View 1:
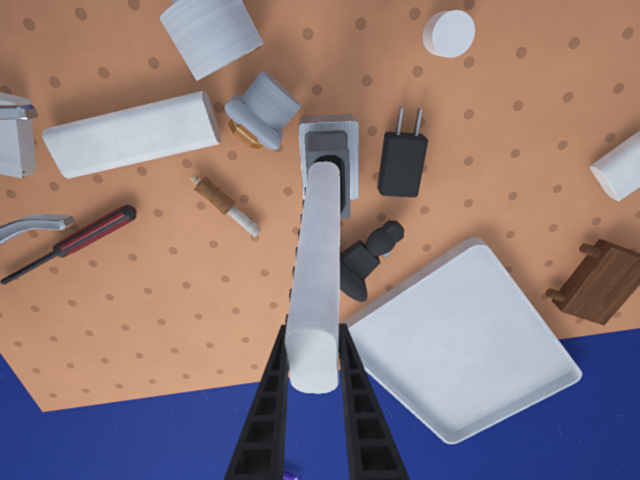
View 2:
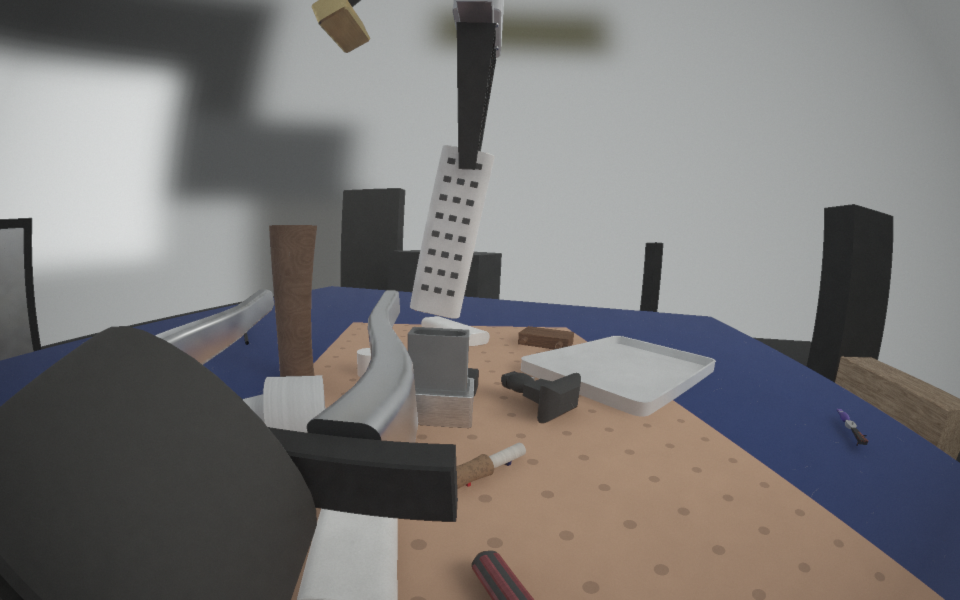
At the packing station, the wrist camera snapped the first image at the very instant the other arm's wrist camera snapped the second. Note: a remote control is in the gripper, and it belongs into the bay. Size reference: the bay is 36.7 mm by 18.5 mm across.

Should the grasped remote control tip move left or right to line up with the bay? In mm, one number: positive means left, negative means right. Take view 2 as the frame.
-3.7

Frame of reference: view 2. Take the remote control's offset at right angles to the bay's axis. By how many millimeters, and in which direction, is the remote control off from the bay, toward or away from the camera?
2.9 mm toward the camera

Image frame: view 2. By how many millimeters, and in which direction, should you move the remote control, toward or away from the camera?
2.9 mm away from the camera

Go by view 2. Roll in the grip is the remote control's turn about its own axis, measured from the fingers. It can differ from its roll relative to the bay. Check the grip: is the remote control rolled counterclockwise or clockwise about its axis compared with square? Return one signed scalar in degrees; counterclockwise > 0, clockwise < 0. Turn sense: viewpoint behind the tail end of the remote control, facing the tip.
2.2

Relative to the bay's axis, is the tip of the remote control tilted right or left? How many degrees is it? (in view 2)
9.2 degrees left
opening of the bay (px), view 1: (329, 186)
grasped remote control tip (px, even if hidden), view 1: (324, 190)
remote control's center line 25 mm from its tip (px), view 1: (322, 216)
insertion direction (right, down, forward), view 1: [-0.02, -0.46, 0.89]
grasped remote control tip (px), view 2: (434, 311)
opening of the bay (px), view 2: (439, 331)
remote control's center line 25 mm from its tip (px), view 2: (441, 276)
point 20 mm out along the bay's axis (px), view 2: (440, 303)
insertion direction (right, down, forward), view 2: [-0.05, 0.99, 0.15]
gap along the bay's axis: 15.1 mm
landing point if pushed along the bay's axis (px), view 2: (434, 332)
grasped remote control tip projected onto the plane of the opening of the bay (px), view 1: (323, 181)

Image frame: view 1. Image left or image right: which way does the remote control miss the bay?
Image left

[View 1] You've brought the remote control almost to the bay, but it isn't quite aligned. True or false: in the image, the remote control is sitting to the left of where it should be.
True

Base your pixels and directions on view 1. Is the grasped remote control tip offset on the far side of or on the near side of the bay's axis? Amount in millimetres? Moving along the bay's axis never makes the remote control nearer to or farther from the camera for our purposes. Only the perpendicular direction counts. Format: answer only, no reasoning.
3.6 mm to the near side
